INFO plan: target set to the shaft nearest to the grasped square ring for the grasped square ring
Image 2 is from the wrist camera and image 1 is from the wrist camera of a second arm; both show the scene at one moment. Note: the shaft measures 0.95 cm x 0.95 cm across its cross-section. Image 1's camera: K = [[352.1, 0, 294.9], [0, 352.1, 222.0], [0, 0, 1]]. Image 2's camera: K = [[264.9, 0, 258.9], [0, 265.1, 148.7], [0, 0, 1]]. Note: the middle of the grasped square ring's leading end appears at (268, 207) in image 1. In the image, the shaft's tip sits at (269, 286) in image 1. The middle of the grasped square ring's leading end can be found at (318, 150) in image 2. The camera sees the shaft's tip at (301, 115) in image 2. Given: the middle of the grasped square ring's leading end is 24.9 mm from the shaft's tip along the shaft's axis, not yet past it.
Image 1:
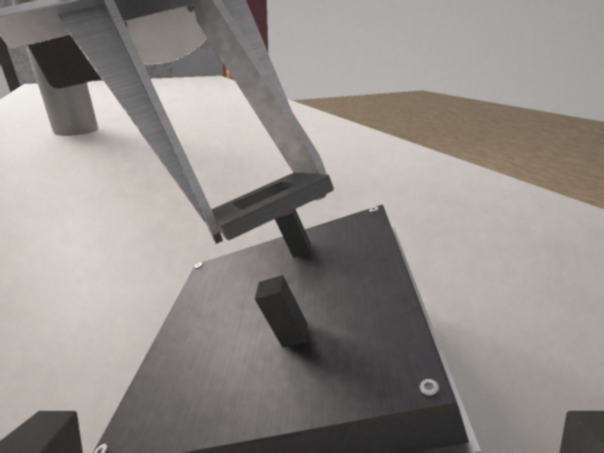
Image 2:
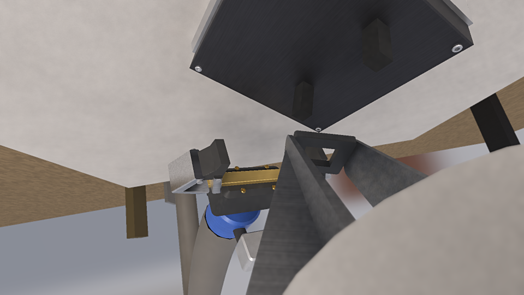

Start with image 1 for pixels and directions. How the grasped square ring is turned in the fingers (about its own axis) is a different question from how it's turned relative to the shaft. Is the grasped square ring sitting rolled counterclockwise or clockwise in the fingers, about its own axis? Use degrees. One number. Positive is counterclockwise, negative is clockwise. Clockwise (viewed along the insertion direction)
-1

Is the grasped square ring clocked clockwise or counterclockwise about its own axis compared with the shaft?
Counterclockwise

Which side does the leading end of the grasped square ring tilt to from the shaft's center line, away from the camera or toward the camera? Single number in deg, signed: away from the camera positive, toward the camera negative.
-9

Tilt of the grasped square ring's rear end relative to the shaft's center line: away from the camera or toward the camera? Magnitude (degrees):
Away, 9°

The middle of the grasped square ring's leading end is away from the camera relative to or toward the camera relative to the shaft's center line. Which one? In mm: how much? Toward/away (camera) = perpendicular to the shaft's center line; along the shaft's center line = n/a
Away, 3 mm

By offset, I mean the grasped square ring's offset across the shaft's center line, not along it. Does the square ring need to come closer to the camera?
Yes.

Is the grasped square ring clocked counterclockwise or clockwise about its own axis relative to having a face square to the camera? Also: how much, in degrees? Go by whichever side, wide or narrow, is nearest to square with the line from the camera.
Counterclockwise, 11°

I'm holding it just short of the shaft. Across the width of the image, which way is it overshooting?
To the right.

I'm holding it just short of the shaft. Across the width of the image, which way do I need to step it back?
To the left.

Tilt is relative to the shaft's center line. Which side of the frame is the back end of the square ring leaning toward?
Right

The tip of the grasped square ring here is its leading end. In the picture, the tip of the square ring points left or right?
left
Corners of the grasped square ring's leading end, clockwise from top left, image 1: (213, 222), (297, 183), (336, 189), (227, 242)
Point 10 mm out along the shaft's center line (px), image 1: (256, 263)
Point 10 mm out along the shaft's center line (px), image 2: (300, 128)
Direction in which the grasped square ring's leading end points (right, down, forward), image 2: [0.08, -0.81, 0.58]
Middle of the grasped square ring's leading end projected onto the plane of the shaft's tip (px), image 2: (320, 117)
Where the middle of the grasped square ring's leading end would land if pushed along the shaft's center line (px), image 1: (297, 267)

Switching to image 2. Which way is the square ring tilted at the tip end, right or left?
Left

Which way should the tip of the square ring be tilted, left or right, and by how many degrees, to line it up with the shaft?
Right, 5 degrees
